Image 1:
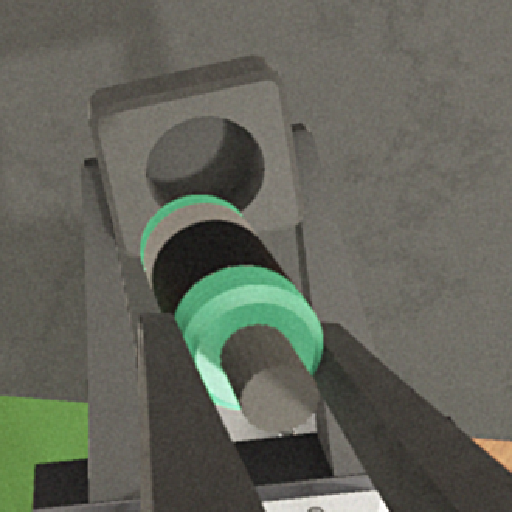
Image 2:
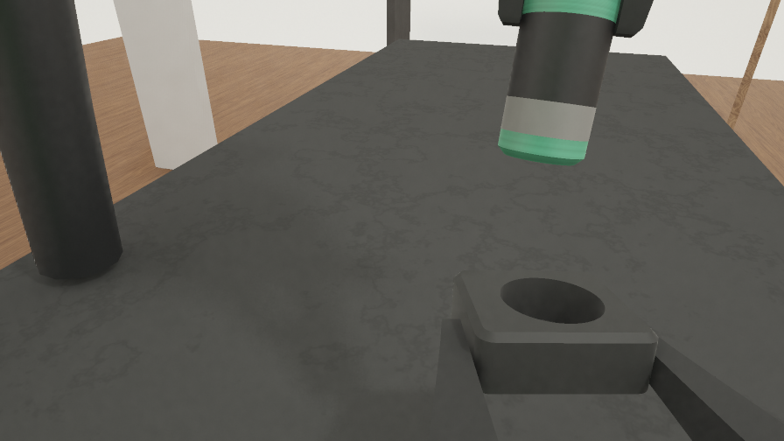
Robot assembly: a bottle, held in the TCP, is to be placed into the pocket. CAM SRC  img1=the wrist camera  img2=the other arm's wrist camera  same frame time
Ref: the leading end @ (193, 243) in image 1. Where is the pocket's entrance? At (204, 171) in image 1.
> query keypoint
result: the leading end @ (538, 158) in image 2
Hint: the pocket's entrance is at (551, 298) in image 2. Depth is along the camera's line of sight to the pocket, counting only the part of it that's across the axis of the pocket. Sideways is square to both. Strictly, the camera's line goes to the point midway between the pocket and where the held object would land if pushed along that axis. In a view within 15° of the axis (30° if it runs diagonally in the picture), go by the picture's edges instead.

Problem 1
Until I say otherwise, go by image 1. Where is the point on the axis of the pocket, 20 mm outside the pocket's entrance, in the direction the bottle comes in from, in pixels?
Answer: (217, 204)
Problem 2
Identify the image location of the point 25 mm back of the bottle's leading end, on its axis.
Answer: (224, 299)
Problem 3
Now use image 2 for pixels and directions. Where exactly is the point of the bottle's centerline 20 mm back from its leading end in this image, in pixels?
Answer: (554, 82)
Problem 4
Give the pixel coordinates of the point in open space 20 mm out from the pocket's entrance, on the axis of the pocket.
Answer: (559, 233)
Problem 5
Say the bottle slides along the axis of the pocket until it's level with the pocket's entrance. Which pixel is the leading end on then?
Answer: (522, 295)
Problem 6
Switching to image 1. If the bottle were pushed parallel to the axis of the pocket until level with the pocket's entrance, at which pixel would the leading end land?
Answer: (172, 170)
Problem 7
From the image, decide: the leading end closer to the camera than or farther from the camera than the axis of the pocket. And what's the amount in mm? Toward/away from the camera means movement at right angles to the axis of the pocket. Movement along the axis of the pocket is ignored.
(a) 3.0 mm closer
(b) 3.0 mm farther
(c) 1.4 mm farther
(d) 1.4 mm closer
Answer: a
